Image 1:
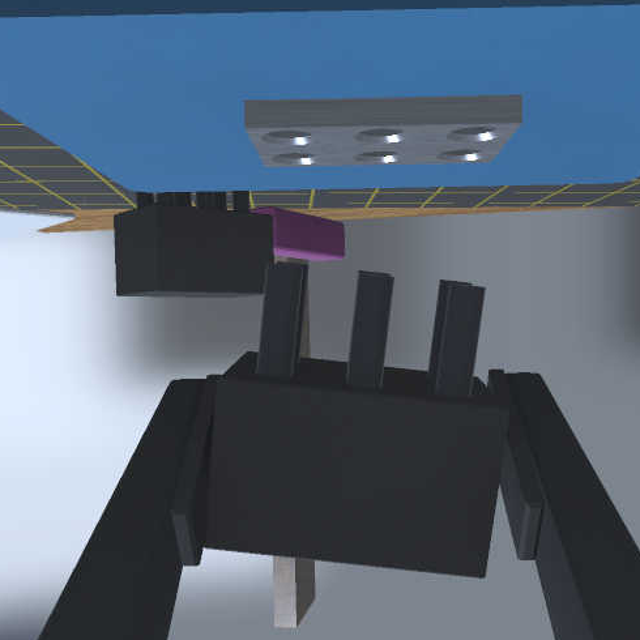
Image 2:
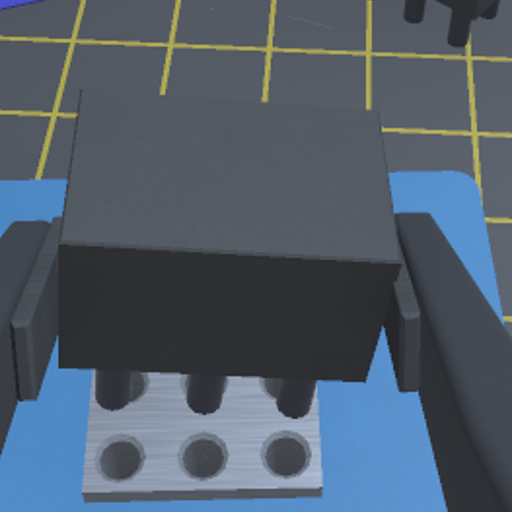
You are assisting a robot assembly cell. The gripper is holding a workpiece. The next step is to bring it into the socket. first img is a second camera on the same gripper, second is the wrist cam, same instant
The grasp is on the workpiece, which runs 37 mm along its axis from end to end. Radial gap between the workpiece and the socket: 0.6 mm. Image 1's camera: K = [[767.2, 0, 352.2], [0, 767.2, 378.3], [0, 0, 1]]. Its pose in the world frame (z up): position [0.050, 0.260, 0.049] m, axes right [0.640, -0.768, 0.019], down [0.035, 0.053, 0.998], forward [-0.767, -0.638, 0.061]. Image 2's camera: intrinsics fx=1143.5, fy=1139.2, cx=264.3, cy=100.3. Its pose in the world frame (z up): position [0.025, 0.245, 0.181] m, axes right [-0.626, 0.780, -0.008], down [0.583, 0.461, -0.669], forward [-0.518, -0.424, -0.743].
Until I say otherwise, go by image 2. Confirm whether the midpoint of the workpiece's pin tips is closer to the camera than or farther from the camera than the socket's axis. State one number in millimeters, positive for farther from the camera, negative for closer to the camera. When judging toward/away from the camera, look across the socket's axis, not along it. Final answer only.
-0.4
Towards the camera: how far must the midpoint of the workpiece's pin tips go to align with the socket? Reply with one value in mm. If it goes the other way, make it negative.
-0.4
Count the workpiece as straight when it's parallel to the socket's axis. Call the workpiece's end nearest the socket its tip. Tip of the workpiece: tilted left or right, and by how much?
Left by 8°
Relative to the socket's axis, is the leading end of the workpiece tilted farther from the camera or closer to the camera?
Closer
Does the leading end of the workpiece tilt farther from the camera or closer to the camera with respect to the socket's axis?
Closer
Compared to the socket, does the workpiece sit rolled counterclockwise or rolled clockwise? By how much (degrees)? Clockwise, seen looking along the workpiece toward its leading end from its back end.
0°
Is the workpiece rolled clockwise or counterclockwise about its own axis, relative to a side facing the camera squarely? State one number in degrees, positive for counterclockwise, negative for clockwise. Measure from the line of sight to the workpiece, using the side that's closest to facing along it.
6
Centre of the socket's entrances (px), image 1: (380, 147)
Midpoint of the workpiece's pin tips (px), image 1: (375, 273)
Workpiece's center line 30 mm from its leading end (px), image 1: (351, 481)
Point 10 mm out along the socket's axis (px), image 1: (381, 221)
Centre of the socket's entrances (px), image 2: (203, 417)
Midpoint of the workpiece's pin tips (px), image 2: (204, 361)
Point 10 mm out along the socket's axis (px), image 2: (200, 385)
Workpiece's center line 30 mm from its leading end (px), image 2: (225, 213)
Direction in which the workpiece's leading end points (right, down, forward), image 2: [-0.12, 0.74, 0.66]
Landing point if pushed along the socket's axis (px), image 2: (210, 419)
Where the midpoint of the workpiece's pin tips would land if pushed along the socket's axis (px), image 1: (373, 146)
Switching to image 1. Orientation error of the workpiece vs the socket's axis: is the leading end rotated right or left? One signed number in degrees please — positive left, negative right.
-8
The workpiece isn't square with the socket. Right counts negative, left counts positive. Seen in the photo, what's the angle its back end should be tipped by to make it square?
-8°
